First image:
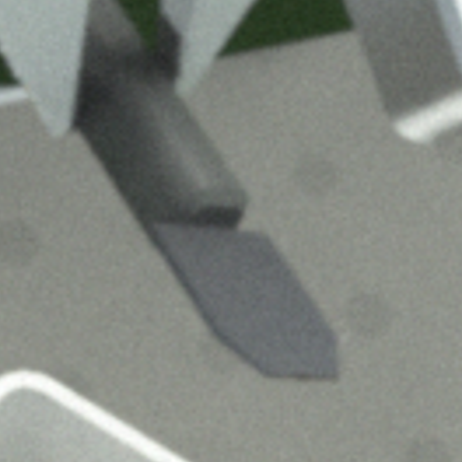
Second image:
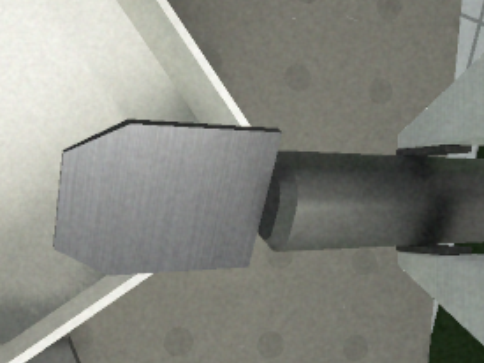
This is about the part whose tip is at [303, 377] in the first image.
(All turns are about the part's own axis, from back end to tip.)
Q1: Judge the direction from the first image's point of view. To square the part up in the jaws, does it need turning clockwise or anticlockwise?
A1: anticlockwise
